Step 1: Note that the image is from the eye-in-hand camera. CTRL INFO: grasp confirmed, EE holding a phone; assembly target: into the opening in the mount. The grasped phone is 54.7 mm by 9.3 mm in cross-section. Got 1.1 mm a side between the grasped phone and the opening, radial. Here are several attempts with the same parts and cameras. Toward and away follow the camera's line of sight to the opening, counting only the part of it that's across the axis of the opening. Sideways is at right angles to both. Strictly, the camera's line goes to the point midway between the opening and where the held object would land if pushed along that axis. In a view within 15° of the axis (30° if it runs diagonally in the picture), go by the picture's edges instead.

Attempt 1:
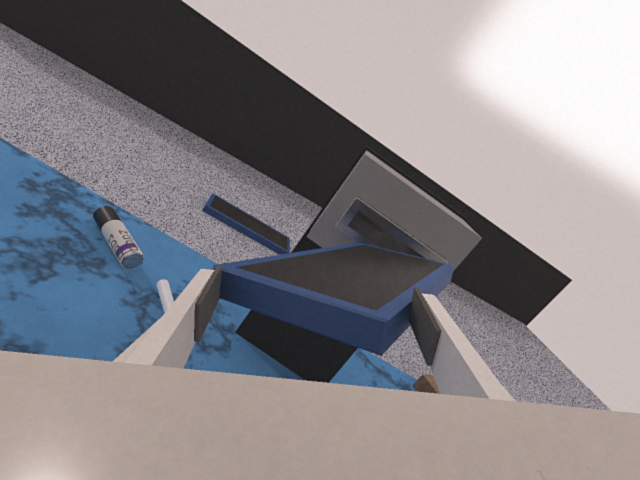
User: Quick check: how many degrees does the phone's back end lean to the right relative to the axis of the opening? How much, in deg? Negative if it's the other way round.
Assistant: -15

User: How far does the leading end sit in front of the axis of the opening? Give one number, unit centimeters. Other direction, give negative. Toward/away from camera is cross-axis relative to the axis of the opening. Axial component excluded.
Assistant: -0.5

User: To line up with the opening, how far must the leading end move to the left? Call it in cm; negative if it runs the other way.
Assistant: 0.5

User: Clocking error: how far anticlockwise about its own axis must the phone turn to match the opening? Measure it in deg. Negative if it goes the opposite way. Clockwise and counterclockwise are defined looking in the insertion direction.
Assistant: -27

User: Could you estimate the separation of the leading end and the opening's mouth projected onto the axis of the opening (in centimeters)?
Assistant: 1.9

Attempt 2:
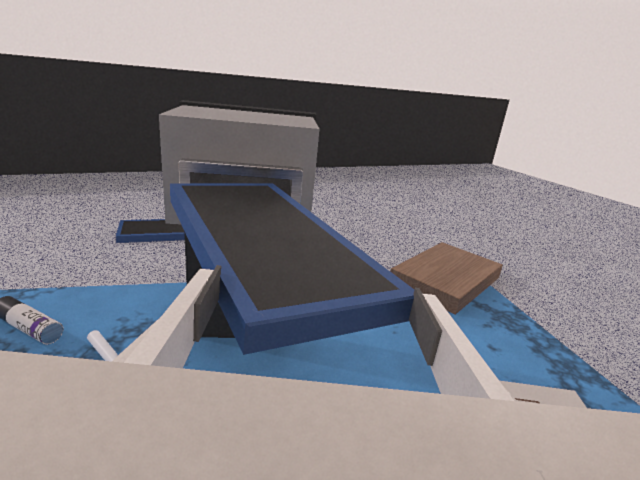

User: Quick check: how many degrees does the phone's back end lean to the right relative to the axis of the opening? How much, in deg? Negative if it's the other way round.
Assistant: 20

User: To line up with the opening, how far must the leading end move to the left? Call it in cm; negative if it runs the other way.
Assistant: -0.7

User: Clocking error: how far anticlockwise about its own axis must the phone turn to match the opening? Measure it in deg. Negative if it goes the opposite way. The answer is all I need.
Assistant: 2

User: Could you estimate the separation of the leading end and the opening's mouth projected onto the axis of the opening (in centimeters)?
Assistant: 1.3

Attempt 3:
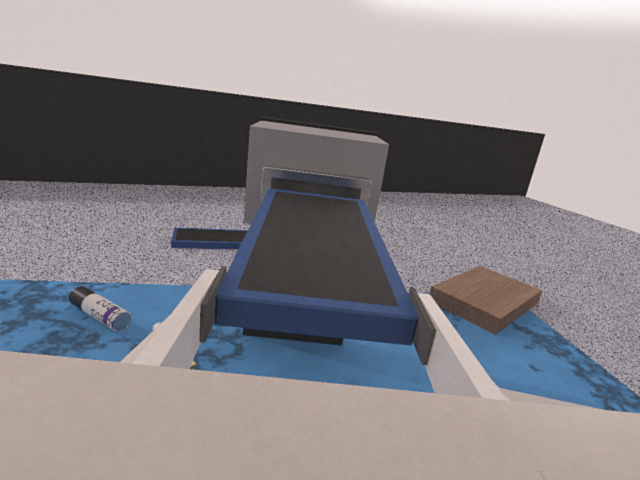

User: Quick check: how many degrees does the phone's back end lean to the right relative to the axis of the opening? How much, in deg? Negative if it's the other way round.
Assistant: 0

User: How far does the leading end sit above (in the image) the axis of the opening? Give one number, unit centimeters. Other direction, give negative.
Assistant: 0.0

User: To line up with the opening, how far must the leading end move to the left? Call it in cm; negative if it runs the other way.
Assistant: 0.0

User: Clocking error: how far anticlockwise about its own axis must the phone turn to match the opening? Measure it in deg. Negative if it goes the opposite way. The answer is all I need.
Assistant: 0

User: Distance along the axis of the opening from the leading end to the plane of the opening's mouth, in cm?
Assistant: Hard to tell when looking along the axis: roughly 1.6 to 4.2 cm. A look from the side would settle it.

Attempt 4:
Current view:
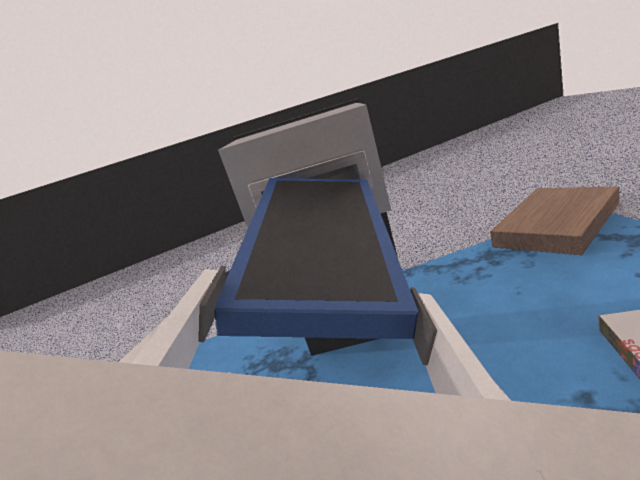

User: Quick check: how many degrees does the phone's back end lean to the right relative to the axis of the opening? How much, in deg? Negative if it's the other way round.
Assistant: -1

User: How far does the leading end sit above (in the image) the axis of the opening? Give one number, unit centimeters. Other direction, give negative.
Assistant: 0.1

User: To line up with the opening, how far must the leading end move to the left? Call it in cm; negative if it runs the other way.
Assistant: 0.4

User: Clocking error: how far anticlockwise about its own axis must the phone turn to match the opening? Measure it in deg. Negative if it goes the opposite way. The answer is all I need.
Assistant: 17

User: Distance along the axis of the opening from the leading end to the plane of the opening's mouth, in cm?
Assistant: Hard to tell when looking along the axis: roughly 0 to 1.8 cm. A look from the side would settle it.

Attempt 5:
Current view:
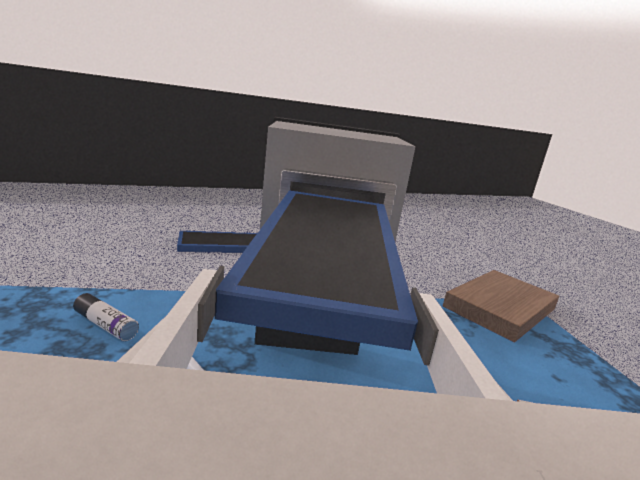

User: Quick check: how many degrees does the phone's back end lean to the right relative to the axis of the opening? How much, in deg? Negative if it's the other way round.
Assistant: -5

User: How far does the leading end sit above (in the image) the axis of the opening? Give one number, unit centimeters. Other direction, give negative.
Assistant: -0.2

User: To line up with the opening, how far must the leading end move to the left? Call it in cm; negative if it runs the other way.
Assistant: -0.2

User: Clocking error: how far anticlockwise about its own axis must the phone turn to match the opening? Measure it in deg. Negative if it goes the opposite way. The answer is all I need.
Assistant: 0

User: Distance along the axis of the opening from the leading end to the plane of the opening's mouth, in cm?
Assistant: Hard to tell when looking along the axis: roughly 0.2 to 2.7 cm. A look from the side would settle it.
